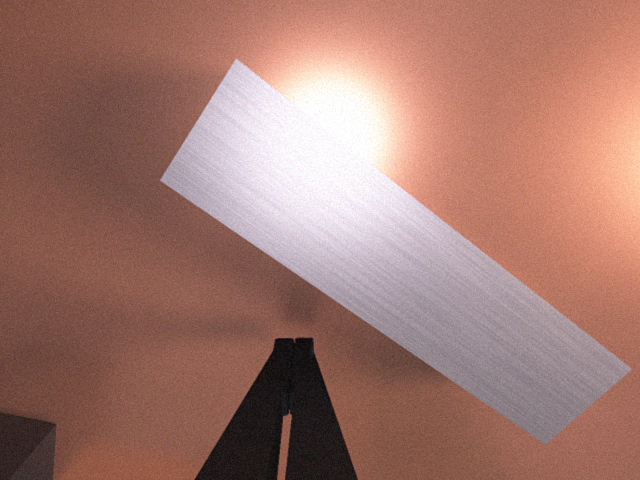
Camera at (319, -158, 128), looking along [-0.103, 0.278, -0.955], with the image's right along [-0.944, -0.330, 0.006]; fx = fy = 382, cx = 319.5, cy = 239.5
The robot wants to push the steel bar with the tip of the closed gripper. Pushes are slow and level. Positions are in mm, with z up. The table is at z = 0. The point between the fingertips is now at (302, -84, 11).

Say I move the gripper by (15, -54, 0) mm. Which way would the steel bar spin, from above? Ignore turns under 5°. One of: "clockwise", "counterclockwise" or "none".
clockwise
